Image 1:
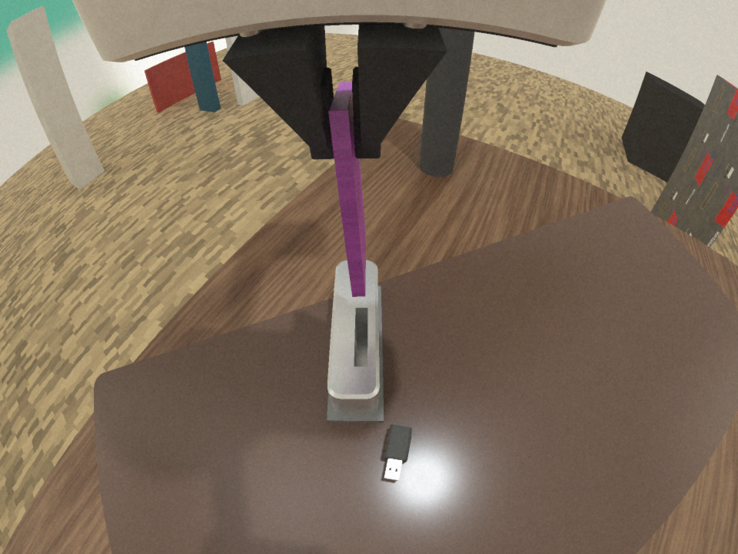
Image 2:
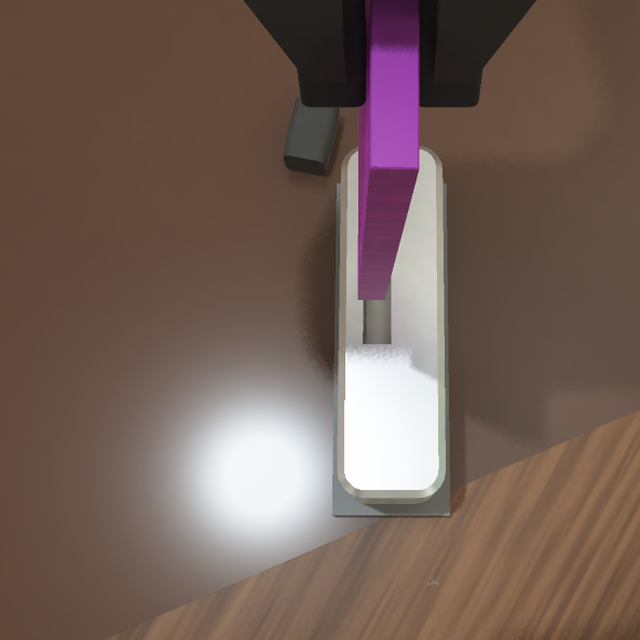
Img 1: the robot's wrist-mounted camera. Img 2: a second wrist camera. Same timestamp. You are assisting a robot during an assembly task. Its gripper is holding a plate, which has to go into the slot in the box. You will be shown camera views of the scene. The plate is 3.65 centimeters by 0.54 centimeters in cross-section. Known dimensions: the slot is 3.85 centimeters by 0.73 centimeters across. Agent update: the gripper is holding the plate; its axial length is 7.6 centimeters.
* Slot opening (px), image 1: (361, 335)
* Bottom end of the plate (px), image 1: (359, 266)
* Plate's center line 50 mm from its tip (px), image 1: (349, 164)
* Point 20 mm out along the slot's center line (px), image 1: (360, 316)
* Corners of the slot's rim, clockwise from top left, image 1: (355, 307), (367, 307), (367, 366), (353, 366)
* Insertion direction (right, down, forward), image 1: [0.00, 0.63, 0.78]
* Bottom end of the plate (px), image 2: (371, 209)
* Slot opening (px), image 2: (377, 273)
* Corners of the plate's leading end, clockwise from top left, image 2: (358, 120), (385, 121), (384, 300), (357, 299)
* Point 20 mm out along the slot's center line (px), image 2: (376, 247)
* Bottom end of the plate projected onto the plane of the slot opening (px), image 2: (376, 289)
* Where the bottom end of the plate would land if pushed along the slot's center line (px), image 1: (361, 328)
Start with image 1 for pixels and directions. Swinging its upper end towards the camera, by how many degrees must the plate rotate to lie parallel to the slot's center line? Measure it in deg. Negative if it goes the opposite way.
+6
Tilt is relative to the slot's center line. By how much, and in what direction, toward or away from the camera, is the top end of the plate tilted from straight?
6° away from the camera
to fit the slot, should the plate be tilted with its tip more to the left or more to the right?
left
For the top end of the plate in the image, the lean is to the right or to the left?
left
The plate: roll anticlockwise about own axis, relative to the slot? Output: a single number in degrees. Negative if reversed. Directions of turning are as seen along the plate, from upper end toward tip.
0
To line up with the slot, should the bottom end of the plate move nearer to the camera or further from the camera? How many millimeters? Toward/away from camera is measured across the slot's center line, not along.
Nearer, 5 mm
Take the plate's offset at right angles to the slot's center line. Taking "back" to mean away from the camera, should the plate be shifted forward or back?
forward
